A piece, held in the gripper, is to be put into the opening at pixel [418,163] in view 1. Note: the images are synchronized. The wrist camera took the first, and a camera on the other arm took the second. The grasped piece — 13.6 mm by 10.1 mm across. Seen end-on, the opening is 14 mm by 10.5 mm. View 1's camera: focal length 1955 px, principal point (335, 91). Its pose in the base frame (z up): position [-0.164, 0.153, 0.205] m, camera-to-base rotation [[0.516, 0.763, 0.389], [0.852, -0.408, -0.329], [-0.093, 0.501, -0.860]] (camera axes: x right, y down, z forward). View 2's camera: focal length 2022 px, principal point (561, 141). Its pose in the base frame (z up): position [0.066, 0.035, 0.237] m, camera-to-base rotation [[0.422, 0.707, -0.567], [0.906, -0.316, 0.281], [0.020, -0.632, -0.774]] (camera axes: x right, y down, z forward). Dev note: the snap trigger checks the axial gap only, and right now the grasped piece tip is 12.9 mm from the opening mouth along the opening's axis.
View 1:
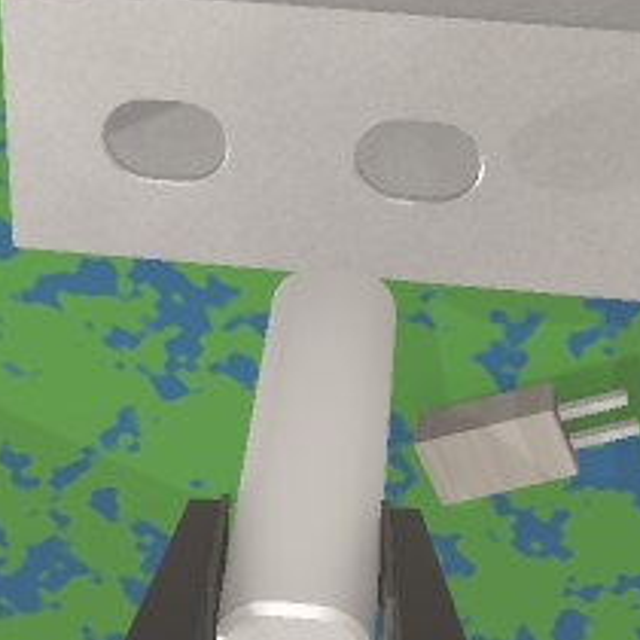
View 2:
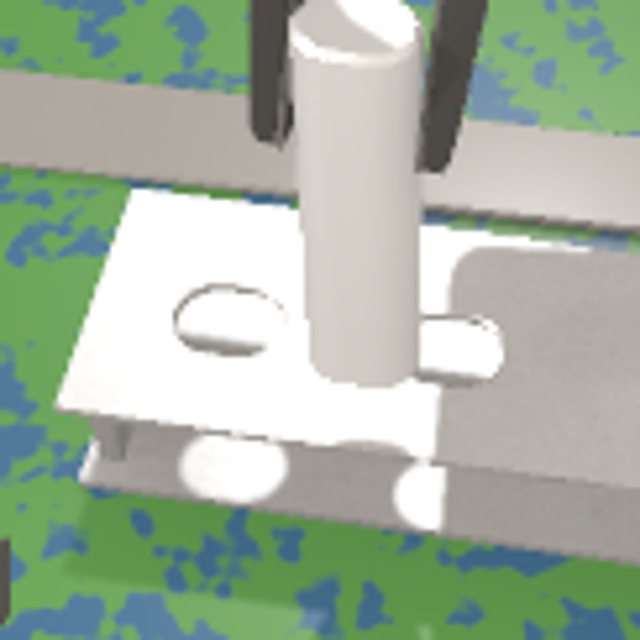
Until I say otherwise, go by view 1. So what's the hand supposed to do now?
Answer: Tilt the piece's back end 4° away from the camera, pivoting on its tip. Shift the piece 7 mm right and 11 mm towards the camera. Then slide it straight in.
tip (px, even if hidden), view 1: (334, 305)
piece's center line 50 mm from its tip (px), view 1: (296, 616)
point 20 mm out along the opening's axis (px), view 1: (407, 267)
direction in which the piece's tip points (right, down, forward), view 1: [0.06, -0.44, 0.90]
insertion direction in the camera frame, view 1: [0.09, -0.50, 0.86]
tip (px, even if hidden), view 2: (364, 356)
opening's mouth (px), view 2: (448, 349)
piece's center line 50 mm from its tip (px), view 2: (357, 58)
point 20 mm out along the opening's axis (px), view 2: (444, 256)
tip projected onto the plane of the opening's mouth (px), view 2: (370, 413)
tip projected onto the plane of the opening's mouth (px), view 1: (344, 238)
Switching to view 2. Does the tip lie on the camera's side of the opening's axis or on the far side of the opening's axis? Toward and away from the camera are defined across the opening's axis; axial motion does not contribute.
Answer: camera's side
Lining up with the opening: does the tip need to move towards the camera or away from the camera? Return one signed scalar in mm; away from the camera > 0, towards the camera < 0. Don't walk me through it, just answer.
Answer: 9
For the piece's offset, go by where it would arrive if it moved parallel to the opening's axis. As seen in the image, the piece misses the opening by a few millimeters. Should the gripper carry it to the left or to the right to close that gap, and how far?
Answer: To the right, 10 mm
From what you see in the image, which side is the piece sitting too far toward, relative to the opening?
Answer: The left
